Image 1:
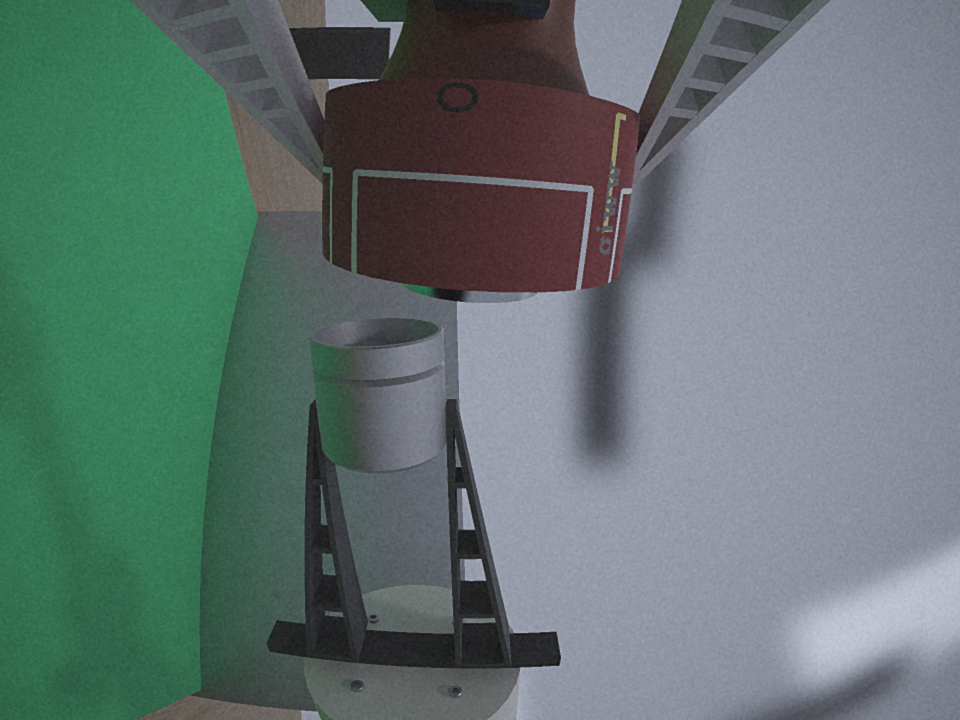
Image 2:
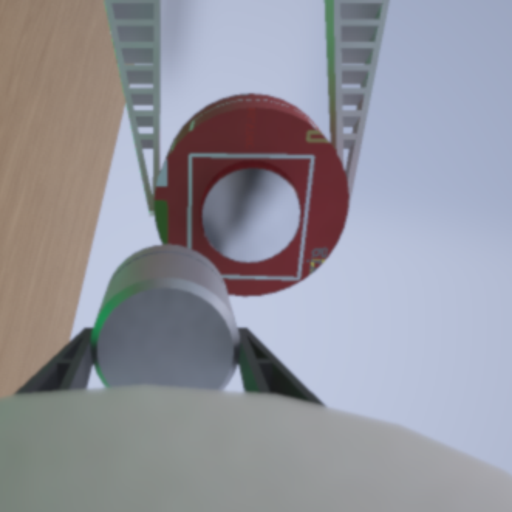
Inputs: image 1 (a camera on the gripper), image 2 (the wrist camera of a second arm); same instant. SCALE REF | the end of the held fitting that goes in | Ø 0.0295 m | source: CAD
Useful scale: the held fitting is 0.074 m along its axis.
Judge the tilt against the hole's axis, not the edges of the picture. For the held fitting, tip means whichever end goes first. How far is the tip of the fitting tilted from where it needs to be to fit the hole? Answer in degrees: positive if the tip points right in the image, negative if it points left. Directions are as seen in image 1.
-4°
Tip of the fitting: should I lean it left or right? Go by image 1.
Right.
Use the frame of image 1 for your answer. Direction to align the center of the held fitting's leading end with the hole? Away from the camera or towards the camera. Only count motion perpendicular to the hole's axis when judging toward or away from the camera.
Away
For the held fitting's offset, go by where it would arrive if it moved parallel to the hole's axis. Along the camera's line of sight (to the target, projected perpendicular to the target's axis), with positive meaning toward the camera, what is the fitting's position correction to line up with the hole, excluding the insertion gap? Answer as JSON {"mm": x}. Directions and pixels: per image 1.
{"mm": -24.5}
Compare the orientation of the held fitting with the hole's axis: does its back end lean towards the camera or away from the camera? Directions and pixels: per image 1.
Towards
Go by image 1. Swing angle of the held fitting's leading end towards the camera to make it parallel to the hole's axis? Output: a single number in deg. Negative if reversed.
8
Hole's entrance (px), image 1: (376,330)
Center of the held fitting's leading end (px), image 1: (469,281)
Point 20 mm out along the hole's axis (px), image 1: (372,251)
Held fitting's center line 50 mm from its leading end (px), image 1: (489,30)
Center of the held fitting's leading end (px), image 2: (250,217)
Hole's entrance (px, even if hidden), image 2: (166,304)
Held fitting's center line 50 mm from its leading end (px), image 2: (244,172)
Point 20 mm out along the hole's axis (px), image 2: (167,282)
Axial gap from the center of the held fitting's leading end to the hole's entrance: 14.7 mm
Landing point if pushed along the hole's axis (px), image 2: (257,227)
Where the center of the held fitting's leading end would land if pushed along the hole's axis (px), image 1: (470,352)
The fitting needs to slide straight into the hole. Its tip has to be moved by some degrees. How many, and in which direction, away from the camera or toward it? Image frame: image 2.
6 degrees, toward the camera.
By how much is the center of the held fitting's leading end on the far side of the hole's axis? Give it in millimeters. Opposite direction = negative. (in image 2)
-14.8
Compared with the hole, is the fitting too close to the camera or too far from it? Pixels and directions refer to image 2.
Too close
